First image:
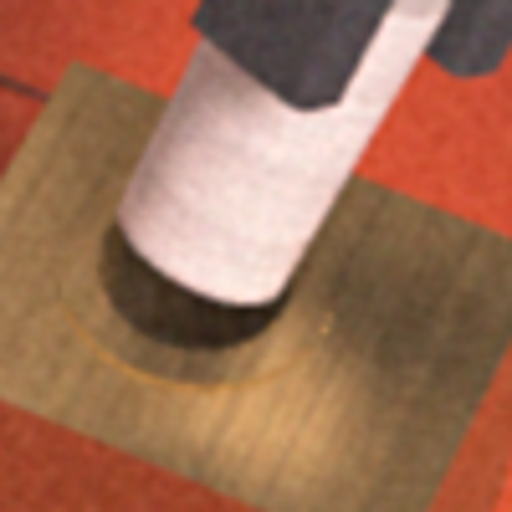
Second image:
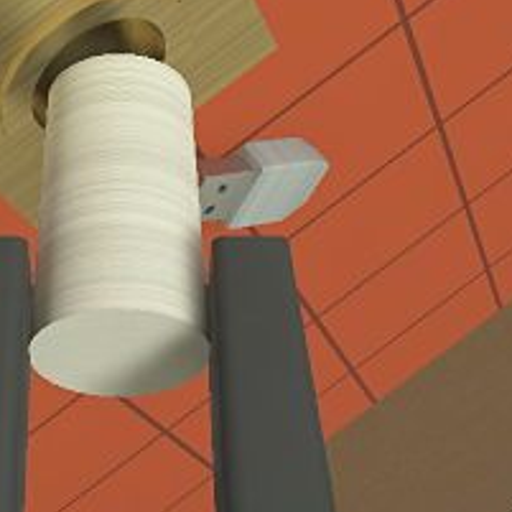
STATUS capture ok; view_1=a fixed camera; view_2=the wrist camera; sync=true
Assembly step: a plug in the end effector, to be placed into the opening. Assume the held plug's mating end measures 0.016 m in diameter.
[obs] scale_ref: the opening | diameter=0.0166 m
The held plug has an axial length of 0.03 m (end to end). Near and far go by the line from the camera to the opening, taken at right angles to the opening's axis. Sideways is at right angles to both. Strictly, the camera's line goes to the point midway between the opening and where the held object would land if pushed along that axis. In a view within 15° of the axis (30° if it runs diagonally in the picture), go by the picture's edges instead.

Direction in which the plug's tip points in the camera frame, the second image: [0.00, -0.79, 0.61]
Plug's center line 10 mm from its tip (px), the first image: (250, 151)
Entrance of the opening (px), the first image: (195, 271)
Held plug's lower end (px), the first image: (199, 245)
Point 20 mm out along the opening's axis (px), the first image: (218, 125)
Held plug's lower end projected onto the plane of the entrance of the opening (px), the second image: (101, 76)
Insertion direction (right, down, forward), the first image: [-0.01, 0.70, 0.71]
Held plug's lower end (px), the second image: (119, 100)
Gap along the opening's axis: 0.0039 m
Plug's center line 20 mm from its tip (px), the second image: (119, 261)
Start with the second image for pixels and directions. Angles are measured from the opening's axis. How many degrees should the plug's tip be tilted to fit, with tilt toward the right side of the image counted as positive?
-28°
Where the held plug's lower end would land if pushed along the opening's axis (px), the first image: (195, 273)
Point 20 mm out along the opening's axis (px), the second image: (199, 209)
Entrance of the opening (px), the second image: (99, 77)
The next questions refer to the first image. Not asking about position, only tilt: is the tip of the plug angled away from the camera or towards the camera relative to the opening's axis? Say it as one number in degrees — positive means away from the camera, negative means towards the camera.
-25
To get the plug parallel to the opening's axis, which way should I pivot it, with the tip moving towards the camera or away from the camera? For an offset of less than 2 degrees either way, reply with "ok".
Away
